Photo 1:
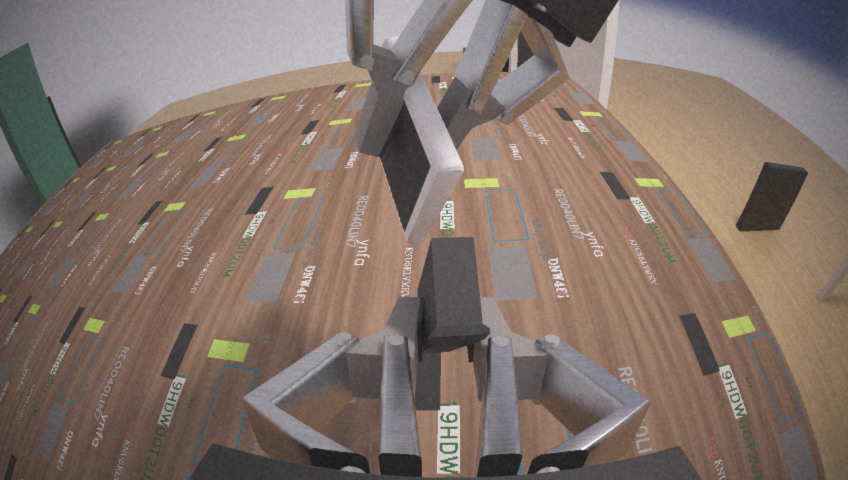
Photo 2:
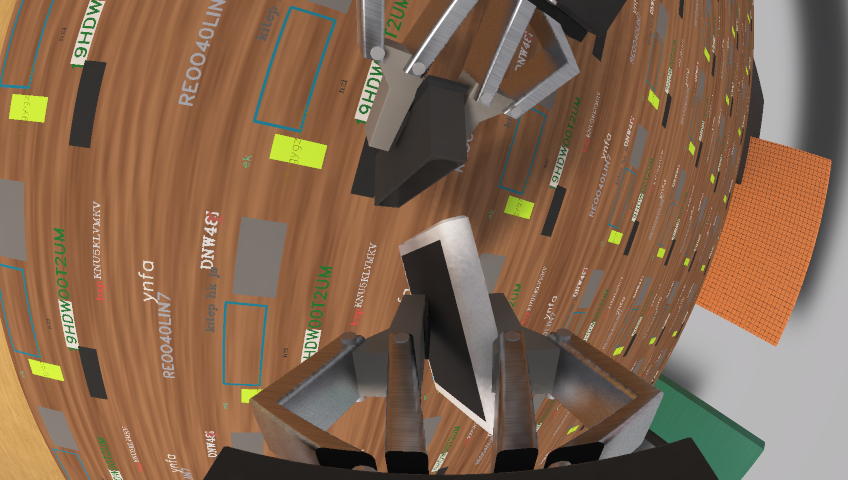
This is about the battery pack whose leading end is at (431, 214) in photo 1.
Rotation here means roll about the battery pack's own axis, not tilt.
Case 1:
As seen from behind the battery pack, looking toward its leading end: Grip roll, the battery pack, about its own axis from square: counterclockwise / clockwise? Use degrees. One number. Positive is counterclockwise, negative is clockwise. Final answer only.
-20
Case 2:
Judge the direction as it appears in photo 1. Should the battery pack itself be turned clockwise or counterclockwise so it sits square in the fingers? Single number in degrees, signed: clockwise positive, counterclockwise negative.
20
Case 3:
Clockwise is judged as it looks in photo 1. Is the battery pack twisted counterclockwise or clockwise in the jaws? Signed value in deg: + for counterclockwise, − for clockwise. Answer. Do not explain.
20
